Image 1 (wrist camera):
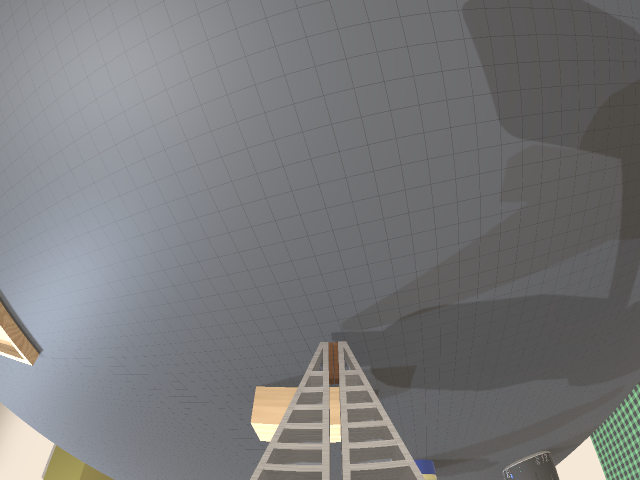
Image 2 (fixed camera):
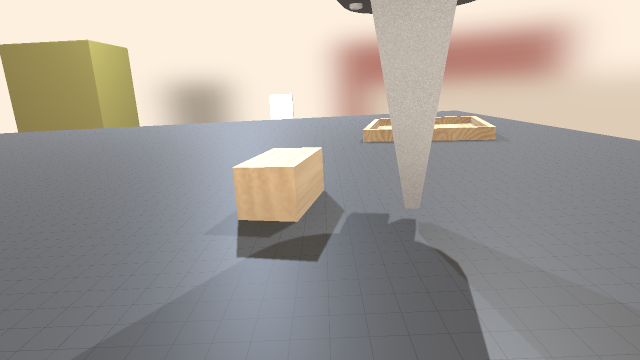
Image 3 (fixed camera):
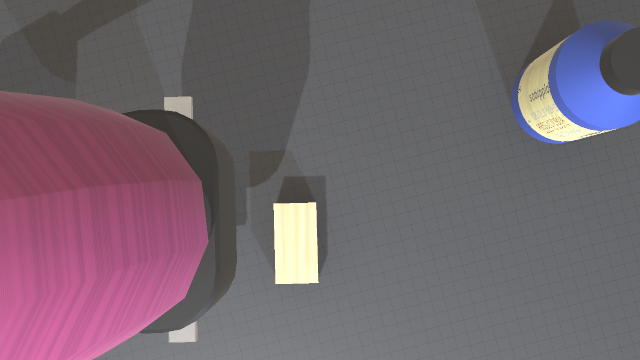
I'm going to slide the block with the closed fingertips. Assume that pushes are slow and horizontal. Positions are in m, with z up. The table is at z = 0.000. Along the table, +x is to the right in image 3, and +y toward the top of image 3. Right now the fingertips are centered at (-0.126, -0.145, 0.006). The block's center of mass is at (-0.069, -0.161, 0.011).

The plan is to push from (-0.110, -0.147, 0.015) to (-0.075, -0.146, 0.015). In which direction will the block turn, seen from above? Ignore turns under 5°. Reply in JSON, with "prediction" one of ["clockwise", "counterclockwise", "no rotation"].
{"prediction": "clockwise"}
